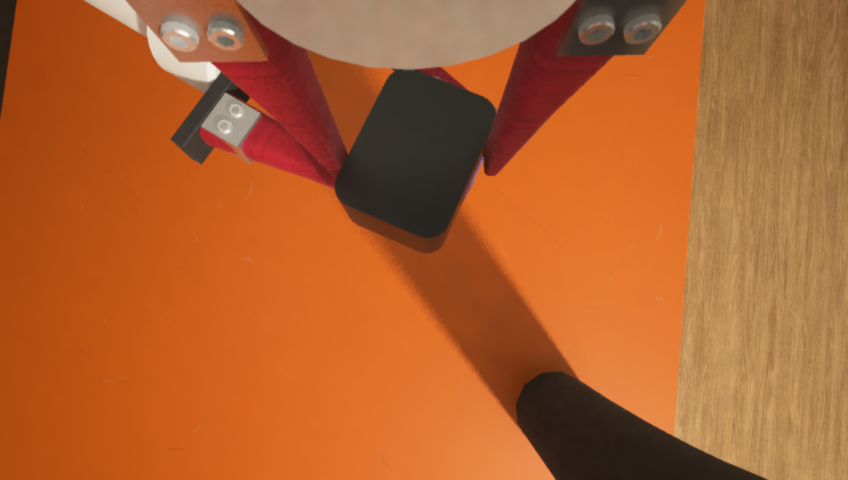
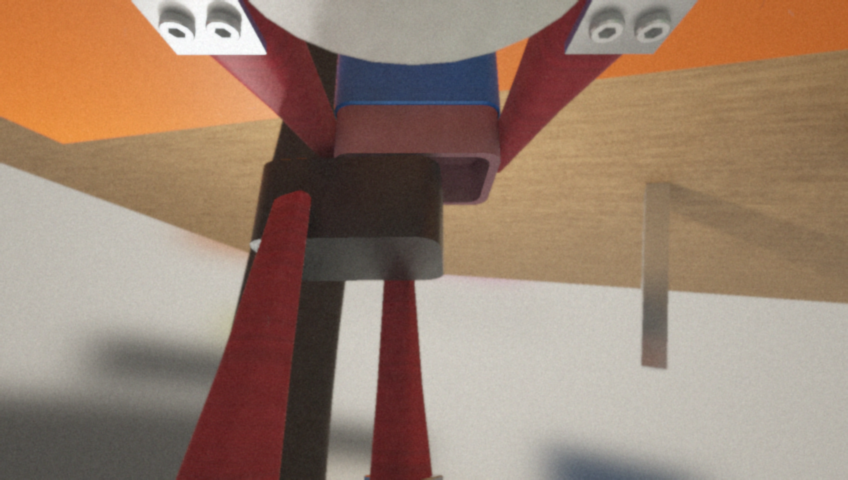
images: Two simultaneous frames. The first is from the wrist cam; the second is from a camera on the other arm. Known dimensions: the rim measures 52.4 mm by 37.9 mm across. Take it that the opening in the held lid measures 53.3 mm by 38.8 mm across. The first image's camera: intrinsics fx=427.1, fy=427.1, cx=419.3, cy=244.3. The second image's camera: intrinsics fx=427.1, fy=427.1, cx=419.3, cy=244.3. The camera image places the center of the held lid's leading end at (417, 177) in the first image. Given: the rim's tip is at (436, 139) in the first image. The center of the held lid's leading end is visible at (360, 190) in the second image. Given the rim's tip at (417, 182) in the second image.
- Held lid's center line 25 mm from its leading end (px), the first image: (416, 150)
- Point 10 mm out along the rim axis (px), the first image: (438, 127)
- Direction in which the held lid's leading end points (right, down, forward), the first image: [0.00, 0.21, 0.98]
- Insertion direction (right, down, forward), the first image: [-0.04, 0.21, 0.98]
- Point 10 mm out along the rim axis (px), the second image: (417, 208)
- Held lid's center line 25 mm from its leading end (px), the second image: (355, 258)
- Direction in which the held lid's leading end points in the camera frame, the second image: [0.02, -0.93, 0.36]
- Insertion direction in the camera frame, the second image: [0.00, -0.95, 0.33]
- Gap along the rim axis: 2 mm
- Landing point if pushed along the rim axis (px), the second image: (360, 184)
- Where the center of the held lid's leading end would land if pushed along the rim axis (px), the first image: (417, 179)
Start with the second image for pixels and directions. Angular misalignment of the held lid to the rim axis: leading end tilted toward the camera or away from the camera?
Away
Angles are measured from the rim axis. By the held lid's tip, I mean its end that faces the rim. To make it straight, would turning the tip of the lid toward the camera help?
Yes
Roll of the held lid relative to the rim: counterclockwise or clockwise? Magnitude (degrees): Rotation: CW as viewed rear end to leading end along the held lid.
Counterclockwise, 5 degrees
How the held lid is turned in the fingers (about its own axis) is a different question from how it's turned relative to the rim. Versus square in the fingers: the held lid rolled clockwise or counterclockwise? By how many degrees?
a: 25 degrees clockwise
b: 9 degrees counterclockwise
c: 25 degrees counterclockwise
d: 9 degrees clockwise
a
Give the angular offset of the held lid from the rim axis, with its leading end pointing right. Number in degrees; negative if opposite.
1
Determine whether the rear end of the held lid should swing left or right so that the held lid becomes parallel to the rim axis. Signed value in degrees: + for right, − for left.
1
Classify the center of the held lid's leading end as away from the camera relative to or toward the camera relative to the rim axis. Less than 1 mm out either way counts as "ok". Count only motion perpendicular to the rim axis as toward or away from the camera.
Away
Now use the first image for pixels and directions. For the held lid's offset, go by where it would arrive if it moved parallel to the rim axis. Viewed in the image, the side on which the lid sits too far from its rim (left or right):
Left
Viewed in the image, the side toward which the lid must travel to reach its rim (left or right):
Right
